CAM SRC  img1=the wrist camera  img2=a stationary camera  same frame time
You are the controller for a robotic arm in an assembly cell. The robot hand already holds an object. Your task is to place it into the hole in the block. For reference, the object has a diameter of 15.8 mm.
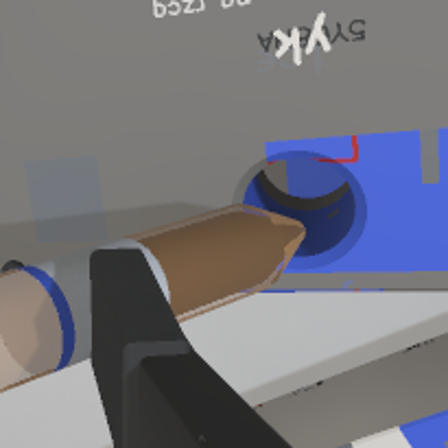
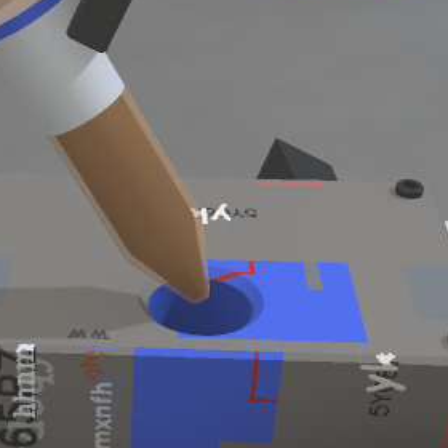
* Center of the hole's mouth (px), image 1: (297, 211)
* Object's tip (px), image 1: (295, 230)
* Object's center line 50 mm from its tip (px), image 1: (92, 300)
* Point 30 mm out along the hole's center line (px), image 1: (285, 275)
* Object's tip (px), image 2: (200, 297)
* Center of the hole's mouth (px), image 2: (200, 298)
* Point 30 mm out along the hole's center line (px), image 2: (211, 156)
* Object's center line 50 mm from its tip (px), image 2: (59, 69)
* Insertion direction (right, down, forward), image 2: [0.02, 0.82, 0.57]
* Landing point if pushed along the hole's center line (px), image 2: (199, 307)
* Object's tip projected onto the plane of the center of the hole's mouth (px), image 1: (296, 226)

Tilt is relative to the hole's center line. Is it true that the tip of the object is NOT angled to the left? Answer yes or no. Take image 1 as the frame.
yes

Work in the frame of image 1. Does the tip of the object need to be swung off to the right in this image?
No.

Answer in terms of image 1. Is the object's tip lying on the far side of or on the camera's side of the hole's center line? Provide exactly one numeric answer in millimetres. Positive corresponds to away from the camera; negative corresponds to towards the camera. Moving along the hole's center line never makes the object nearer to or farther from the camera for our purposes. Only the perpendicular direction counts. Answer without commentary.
2.9

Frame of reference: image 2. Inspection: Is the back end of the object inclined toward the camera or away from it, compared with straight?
The back end is inclined 4° away from the camera.

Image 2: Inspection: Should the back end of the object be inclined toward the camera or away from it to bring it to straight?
The back end should be inclined 4° toward the camera.
